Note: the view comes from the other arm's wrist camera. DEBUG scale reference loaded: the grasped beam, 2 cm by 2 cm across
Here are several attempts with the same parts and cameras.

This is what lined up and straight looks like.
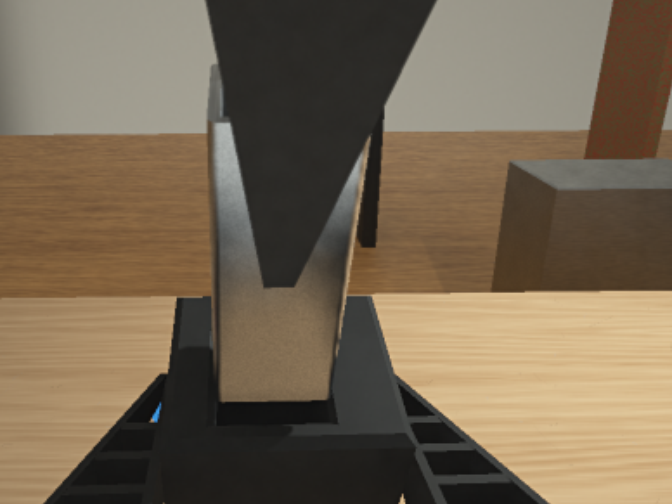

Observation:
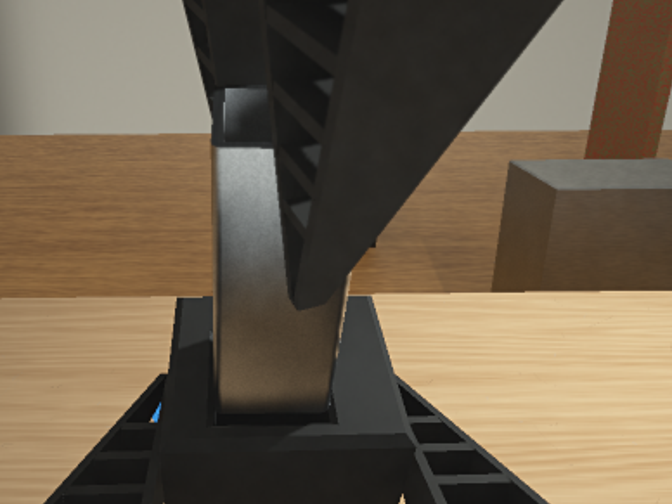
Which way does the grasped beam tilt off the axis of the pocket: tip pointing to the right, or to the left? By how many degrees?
1 degree left
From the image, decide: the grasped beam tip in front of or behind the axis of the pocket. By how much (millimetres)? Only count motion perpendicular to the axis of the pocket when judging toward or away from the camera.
0 mm
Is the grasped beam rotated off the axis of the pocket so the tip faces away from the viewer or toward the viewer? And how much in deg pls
0 degrees
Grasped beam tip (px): (269, 367)
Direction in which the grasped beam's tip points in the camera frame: [-0.04, 0.82, 0.56]

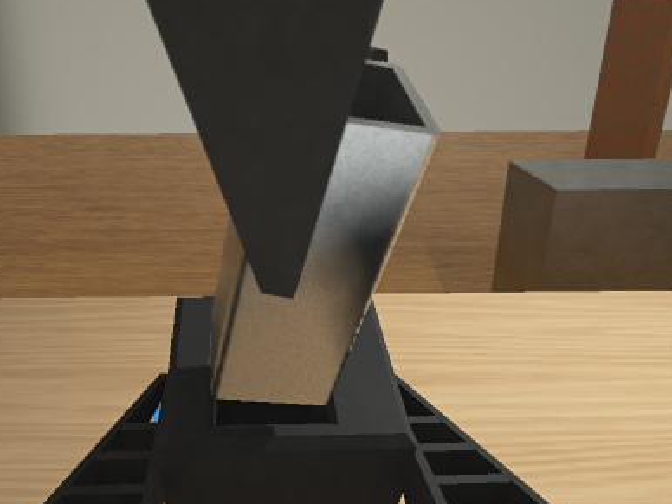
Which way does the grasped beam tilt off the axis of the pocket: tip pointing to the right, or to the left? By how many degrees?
9 degrees left
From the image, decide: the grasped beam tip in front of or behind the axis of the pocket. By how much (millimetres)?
2 mm in front
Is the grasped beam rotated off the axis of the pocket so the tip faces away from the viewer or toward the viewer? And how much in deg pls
2 degrees away
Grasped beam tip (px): (267, 352)
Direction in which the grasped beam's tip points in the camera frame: [-0.18, 0.79, 0.59]

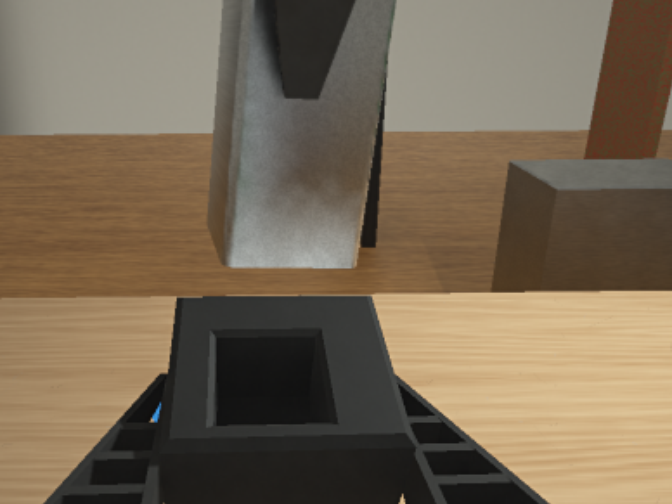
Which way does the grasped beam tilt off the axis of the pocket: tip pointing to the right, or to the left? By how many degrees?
3 degrees left
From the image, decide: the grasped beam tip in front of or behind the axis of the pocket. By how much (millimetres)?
0 mm
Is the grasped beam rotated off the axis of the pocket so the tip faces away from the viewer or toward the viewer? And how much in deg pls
18 degrees toward
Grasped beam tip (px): (276, 242)
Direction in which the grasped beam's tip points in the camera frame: [-0.10, 0.95, 0.28]

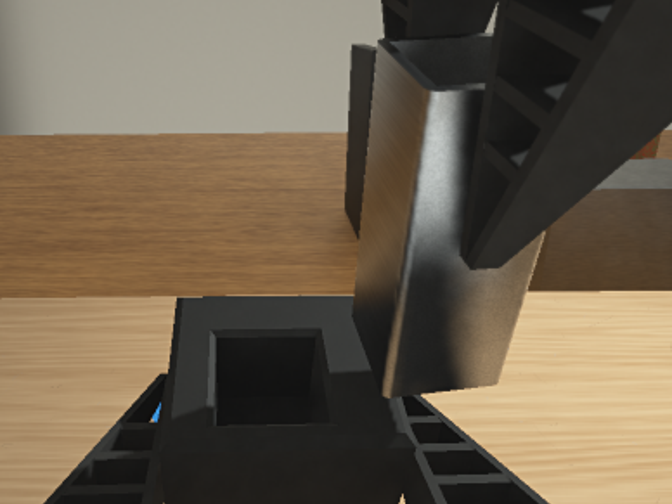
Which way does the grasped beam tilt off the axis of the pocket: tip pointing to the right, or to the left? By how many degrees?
3 degrees right
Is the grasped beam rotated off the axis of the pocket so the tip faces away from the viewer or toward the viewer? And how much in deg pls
0 degrees
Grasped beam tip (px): (420, 345)
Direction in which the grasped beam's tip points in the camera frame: [0.02, 0.84, 0.55]

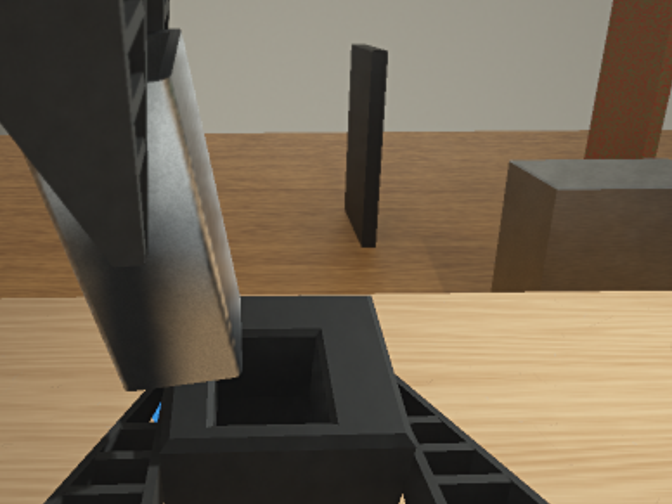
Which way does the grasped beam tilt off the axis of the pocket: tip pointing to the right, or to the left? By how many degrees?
10 degrees right
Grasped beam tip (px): (185, 339)
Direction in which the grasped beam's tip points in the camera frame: [0.14, 0.82, 0.56]

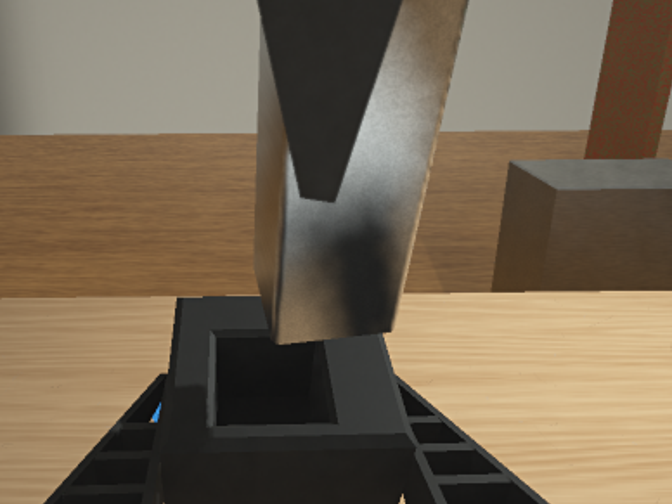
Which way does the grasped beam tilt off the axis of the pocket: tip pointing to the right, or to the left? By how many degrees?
0 degrees
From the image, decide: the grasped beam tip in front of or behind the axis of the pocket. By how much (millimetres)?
1 mm behind
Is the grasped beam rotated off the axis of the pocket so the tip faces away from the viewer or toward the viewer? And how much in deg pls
0 degrees
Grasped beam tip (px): (319, 294)
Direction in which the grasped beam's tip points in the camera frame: [-0.03, 0.83, 0.56]

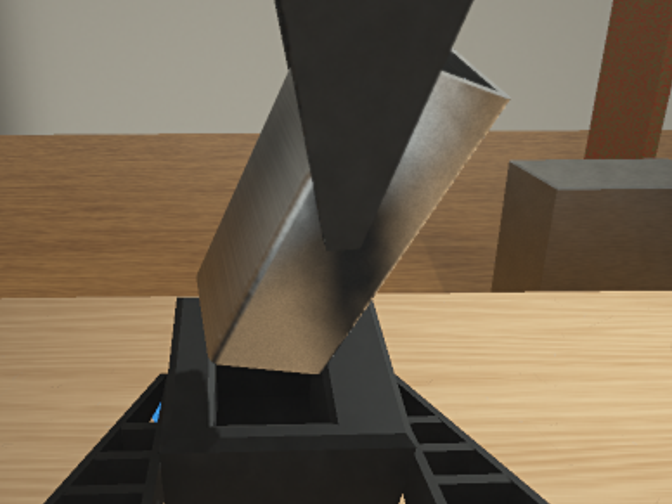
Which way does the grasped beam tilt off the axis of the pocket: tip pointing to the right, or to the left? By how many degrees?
21 degrees left
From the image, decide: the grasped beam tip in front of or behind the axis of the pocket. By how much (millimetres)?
2 mm in front
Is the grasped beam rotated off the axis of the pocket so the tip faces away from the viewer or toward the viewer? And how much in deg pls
2 degrees toward
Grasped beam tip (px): (257, 321)
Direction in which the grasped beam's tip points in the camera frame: [-0.38, 0.77, 0.51]
